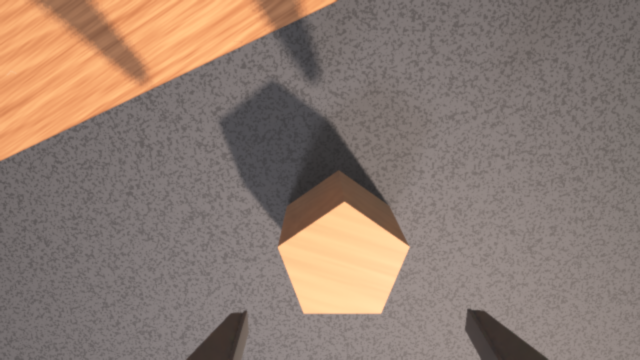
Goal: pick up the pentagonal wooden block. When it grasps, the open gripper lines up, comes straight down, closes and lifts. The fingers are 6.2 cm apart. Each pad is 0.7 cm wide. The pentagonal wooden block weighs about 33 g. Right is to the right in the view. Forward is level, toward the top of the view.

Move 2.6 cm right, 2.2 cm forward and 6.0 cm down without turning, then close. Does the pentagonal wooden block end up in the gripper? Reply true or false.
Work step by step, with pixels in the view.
Open fingertips: [332, 183] and [481, 182]
Their height above the table: 0.8 cm
Way in: a finger hits the pentagonal wooden block at [333, 221].
Answer: false

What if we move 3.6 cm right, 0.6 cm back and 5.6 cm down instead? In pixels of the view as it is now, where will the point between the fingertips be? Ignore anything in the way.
[429, 249]

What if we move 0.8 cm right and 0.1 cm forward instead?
[383, 315]
